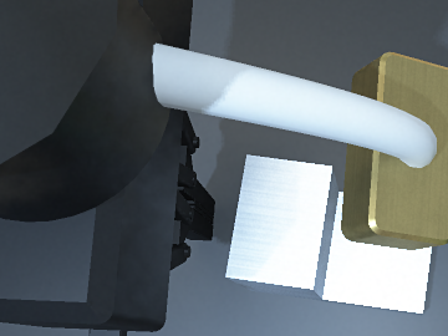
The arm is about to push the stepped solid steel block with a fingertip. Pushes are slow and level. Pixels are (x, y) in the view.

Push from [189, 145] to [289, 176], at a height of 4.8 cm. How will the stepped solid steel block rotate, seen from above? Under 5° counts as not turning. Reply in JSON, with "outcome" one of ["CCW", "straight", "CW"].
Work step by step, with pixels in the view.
In the view, it goes mostly right.
The center of mass is at [308, 237]. Projected to the push's height, it's at [302, 227].
The push's line passes above the center of mass.
Pushing right, above the center of mass, turns it clockwise.
Answer: {"outcome": "CW"}
